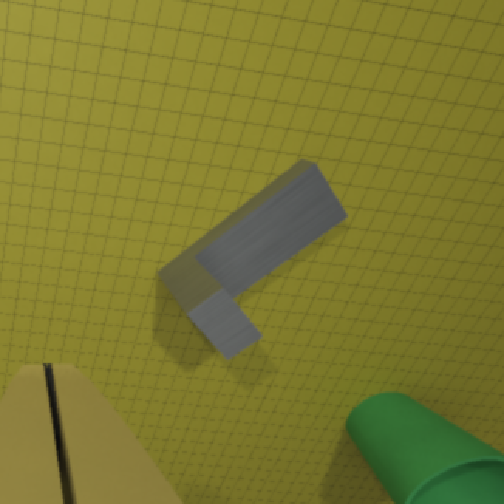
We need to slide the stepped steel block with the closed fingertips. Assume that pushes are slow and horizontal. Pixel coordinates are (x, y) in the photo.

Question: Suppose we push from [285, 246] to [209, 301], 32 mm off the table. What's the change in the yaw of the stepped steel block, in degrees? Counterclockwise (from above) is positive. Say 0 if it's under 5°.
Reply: 0

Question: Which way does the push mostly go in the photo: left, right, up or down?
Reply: left
